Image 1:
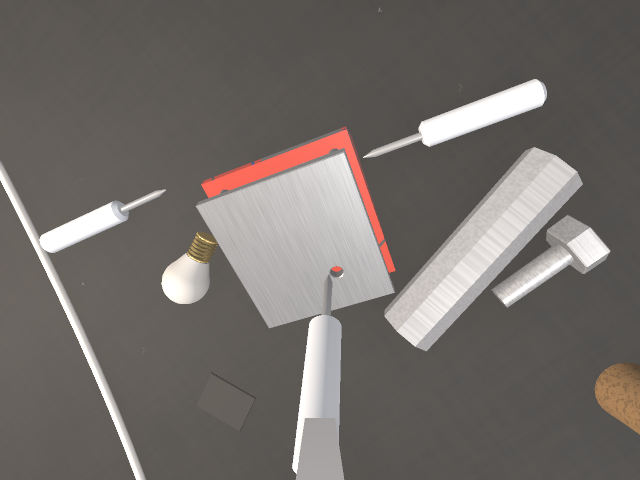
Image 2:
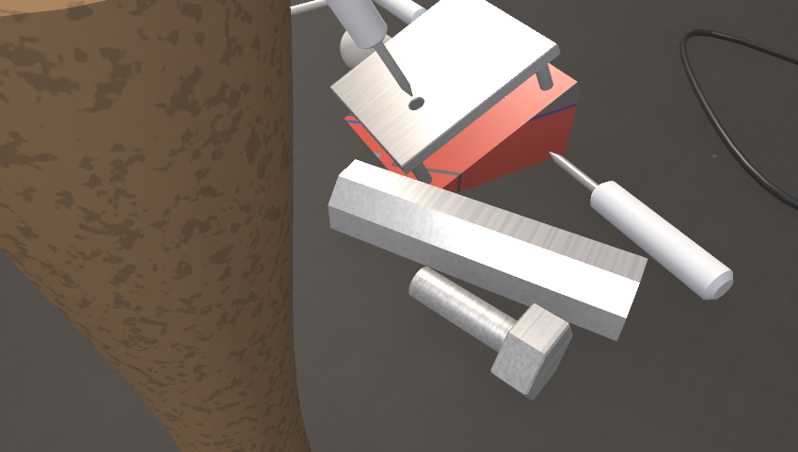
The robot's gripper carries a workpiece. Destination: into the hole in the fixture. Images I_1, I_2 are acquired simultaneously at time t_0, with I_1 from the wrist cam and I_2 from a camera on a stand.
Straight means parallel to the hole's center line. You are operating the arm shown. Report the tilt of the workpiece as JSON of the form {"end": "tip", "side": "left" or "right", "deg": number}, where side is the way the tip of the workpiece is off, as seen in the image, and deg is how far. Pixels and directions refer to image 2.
{"end": "tip", "side": "right", "deg": 3.7}
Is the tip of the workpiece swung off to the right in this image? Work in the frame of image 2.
Yes.
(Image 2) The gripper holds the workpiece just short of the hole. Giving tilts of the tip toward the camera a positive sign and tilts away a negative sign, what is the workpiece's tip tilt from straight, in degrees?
+3.3°
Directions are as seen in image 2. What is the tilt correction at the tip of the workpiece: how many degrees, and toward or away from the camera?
3.3° away from the camera
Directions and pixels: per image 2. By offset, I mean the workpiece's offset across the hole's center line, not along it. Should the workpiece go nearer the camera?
Yes
